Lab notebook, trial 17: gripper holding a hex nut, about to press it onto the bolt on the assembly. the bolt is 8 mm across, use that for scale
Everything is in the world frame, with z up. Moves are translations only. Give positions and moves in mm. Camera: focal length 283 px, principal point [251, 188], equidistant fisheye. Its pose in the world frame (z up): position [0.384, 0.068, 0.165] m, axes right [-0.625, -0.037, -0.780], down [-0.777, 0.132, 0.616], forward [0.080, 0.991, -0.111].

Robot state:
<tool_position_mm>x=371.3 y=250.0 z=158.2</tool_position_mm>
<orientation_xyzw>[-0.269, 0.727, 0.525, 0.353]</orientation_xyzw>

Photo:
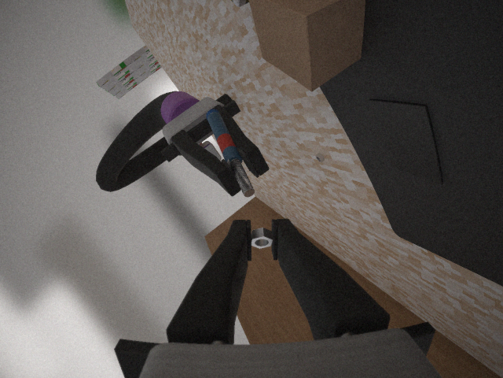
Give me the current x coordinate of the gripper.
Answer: 371.3 mm
